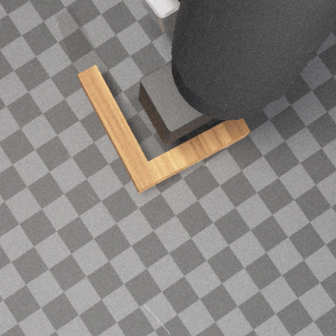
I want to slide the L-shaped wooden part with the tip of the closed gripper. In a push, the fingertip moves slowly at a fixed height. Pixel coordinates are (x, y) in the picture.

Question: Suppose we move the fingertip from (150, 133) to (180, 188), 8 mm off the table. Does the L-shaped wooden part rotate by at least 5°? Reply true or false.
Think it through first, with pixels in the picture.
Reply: In the picture, it goes mostly down.
The center of mass is at (152, 138).
The push's line passes through the center of mass.
Pushing down, through the center of mass, slides it with almost no turn.
Answer: false
